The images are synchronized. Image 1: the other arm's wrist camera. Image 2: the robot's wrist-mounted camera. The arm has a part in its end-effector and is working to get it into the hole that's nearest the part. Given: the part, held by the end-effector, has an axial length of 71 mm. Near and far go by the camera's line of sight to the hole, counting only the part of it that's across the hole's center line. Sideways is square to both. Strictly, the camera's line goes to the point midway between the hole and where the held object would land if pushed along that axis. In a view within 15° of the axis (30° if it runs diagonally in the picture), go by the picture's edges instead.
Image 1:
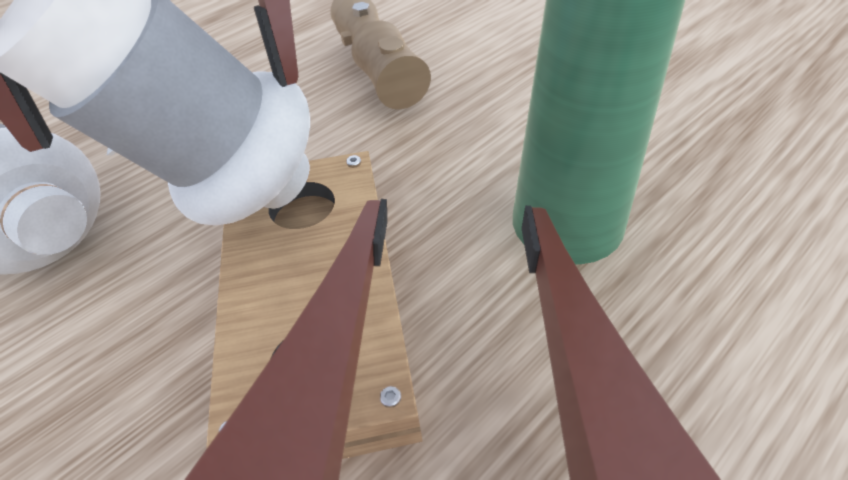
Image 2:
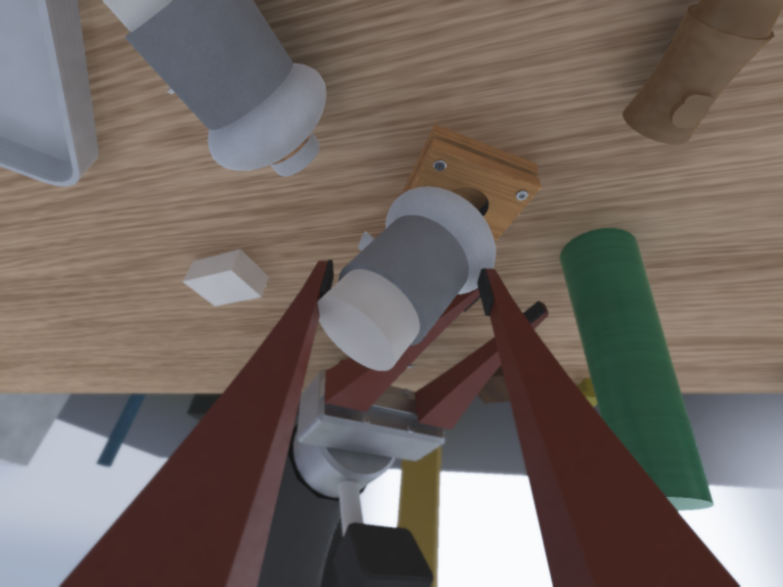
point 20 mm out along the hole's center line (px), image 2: (464, 240)
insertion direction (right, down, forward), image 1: [0.05, 0.65, 0.76]
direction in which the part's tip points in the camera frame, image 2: [0.57, -0.62, 0.54]
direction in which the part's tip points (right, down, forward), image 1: [0.50, 0.42, 0.76]
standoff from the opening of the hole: 9.9 mm

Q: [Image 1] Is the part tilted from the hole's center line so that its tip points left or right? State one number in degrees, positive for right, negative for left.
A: 29

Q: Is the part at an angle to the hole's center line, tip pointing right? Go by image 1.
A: yes
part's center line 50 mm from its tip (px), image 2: (391, 294)

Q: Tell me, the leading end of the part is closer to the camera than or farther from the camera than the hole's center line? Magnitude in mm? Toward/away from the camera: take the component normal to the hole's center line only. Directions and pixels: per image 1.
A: farther, 1.4 mm

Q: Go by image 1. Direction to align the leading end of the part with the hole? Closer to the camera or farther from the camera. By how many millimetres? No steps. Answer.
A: closer, 1.4 mm
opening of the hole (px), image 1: (301, 204)
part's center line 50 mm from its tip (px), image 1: (130, 69)
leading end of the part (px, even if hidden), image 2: (459, 219)
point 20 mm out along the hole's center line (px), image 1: (285, 154)

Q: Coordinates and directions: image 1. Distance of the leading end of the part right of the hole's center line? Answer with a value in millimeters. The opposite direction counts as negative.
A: -2.4

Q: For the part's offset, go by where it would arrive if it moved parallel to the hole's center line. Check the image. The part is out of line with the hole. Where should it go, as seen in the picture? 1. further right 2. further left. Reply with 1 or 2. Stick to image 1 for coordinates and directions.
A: 1
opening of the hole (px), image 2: (464, 206)
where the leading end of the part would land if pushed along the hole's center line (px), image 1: (293, 203)
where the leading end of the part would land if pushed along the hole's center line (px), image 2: (459, 203)
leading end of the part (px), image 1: (285, 180)
